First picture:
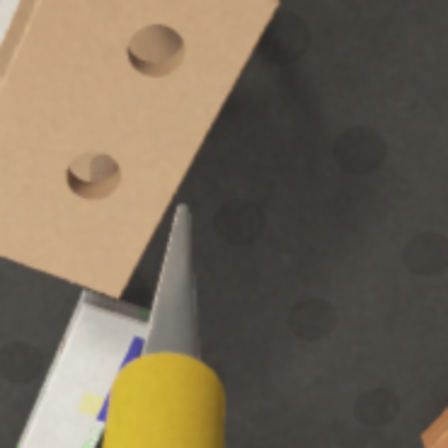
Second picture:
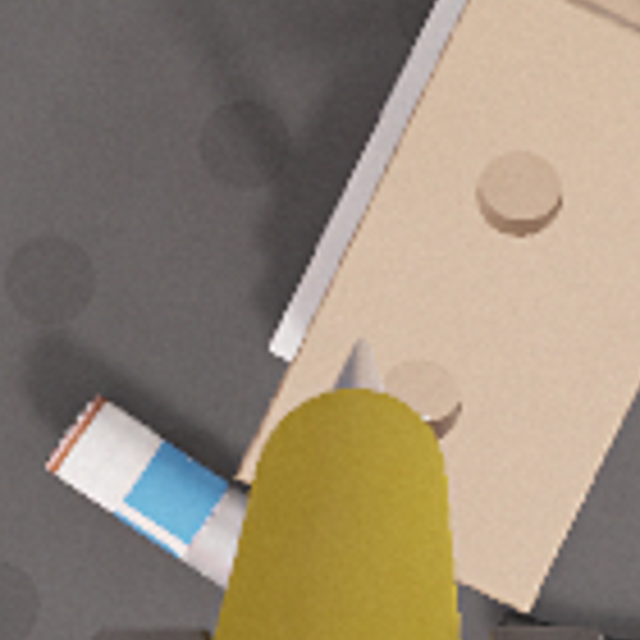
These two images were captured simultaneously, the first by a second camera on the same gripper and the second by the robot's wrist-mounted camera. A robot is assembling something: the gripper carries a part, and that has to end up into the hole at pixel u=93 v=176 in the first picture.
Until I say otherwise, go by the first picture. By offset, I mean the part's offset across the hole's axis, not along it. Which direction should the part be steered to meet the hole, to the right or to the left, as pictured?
It should be steered to the left.

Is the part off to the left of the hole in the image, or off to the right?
It's off to the right.

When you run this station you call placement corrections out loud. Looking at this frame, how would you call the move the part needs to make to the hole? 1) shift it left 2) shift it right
1

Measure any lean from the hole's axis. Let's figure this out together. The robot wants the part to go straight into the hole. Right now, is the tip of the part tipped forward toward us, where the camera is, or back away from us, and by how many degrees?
Forward toward us, 4 degrees.

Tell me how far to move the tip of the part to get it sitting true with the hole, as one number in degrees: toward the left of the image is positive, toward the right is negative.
6°

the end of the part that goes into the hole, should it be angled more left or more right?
left

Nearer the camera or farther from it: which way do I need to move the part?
Farther from it.

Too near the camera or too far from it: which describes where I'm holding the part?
Too near the camera.
